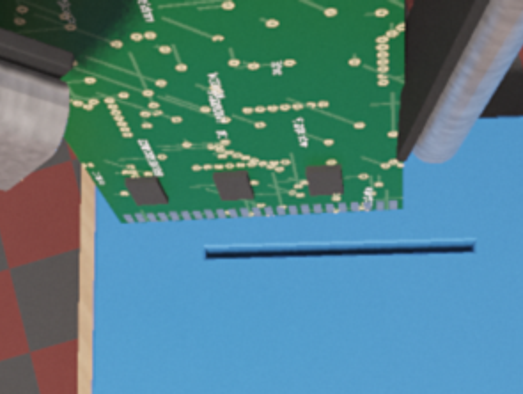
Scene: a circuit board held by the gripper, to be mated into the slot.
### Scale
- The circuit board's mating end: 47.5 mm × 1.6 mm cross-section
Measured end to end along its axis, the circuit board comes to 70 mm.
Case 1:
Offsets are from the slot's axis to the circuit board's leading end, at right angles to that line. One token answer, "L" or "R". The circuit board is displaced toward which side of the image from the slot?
L
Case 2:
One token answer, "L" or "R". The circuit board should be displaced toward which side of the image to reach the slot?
R
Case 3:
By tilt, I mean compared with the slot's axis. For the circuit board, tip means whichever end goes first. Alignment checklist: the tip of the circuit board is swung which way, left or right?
right
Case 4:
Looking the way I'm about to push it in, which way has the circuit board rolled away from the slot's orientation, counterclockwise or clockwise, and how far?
Clockwise, 2°.
